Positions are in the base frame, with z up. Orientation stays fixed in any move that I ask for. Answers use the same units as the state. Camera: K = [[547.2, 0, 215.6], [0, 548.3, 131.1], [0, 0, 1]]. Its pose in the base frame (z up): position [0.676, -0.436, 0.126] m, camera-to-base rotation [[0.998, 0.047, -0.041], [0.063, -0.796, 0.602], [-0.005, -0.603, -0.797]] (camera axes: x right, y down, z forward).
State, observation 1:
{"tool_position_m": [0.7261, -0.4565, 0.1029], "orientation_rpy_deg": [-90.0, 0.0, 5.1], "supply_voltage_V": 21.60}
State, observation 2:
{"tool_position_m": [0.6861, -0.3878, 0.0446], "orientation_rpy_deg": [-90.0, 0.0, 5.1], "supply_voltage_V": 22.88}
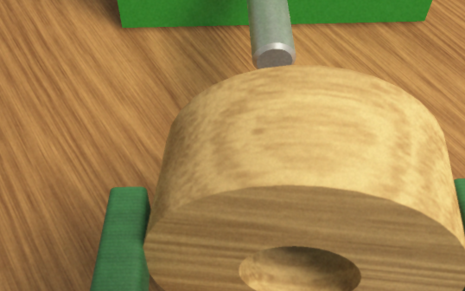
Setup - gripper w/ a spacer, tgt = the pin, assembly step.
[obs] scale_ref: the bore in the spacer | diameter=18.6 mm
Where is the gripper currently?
[0.6861, -0.3878, 0.0446]
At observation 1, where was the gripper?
[0.7261, -0.4565, 0.1029]
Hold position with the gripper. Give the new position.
[0.6861, -0.3878, 0.0446]
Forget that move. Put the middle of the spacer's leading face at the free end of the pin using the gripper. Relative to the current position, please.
[-0.0043, 0.0298, -0.0047]
